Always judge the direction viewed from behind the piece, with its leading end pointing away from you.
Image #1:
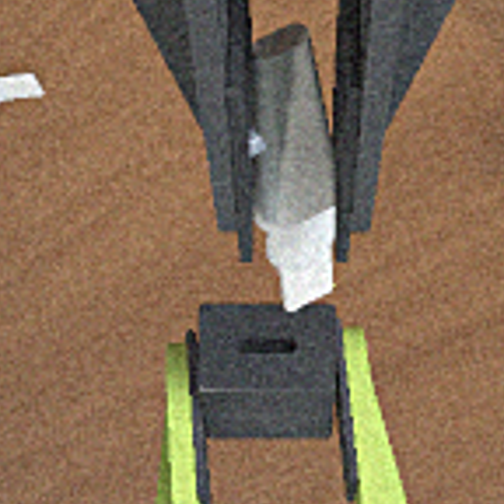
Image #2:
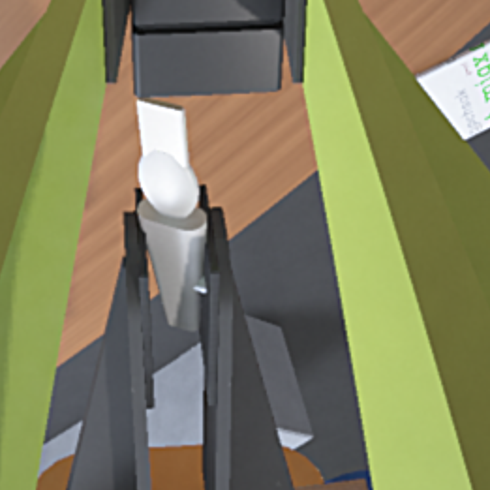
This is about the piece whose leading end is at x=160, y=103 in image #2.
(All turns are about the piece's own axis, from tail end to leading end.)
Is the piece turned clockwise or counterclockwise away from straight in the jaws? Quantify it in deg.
29° counterclockwise
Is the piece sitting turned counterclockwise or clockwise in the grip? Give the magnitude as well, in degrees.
29° counterclockwise
